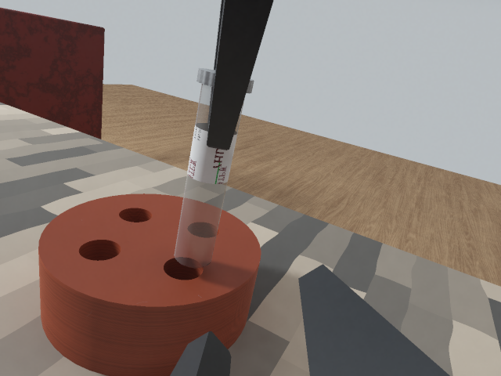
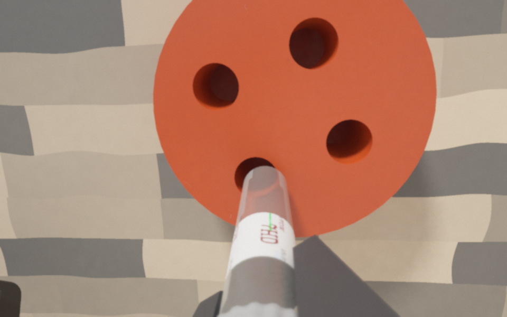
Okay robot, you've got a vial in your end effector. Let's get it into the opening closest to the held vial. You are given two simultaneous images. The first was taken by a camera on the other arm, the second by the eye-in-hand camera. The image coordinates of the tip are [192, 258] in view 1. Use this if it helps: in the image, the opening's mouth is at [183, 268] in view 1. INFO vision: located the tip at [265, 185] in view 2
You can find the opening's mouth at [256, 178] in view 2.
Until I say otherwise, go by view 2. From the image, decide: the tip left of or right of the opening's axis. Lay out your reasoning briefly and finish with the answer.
Tip at [265, 185], opening at [256, 178]
Gap along the axis ≈ 4.9 mm
Pushed straight in, it lands at [265, 182]
Its miss has a component of 9.7 px right
Scale that way ≈ 2.13 px/mm
Offset = 9.7 / 2.13 = 4.6 mm
Final answer: Right

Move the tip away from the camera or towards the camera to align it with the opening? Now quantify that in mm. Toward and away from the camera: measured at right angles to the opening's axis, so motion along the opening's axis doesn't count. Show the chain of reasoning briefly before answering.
View 2: tip at [265, 185], opening at [256, 178]
View 1: tip at [192, 258], opening at [183, 268]
Let g be the gap along the axis, d the offset away from view 2's camera, and s the offset to the right in view 2
s ≈ 4.6 mm
In view 2 it looks 2.9 mm out along the axis: 0.33 g + 0.94 d - 0.04 s = 2.9
In view 1 it looks 5.5 mm out along the axis: 0.82 g - 0.37 d + 0.43 s = 5.5
Solving: g = 5.0 mm, d = 1.5 mm
Final answer: 1.5 mm towards

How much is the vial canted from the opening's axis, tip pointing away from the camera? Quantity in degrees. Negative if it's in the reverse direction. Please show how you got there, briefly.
Tip at [265, 185]
50 mm back along its center line: [263, 245]
If it were straight, that would be at [261, 241]
The difference has a component of 3.6 px away from the camera
At about 2.85 px/mm, that's 3.6 / 2.85 = 1.3 mm
Its back end leans asin(1.3 / 50) = 1° that way, so its tip points towards the camera
Final answer: -1

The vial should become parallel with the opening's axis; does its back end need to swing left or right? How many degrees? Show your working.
Tip at [265, 185]
50 mm back along its center line: [263, 245]
If it were straight, that would be at [261, 241]
The difference has a component of 3.4 px right
At about 3.2 px/mm, that's 3.4 / 3.2 = 1.1 mm
Its back end leans asin(1.1 / 50) = 1° that way, so its tip points left
Final answer: 1° left
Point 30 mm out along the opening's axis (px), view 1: [190, 217]
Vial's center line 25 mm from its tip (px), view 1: [200, 216]
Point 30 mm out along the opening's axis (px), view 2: [252, 203]
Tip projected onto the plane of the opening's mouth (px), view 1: [191, 266]

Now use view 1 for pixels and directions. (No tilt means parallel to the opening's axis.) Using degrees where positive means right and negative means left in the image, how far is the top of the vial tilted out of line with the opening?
2°
